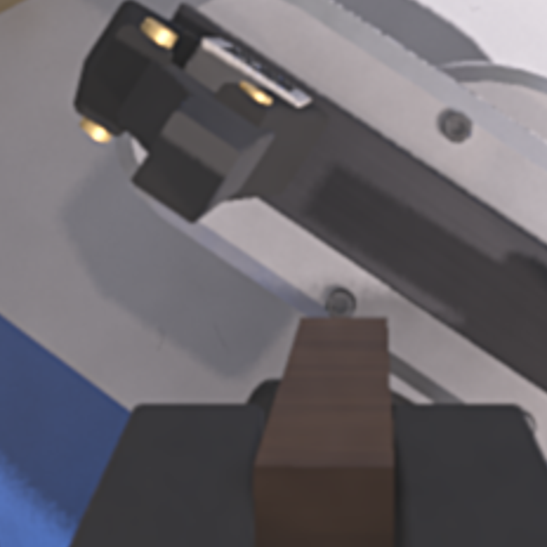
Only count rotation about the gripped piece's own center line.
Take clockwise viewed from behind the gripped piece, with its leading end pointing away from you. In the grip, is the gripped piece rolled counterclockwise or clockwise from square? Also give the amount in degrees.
0°
